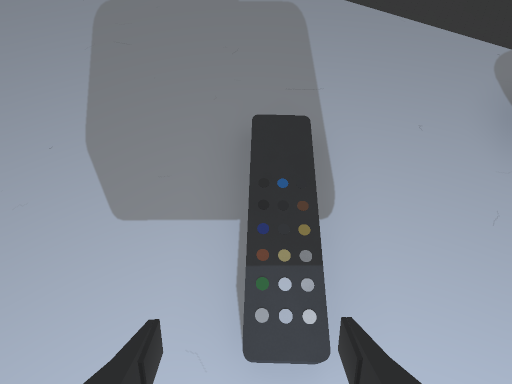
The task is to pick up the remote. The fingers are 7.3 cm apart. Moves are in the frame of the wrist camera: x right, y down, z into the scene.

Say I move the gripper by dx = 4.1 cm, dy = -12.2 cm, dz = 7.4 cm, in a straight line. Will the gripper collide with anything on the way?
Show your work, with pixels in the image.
Path of the gripper's tip: (250, 334) to (317, 93)
Height above the table: 4.4 cm to 4.6 cm
Nothing is in the way.
Answer: No.
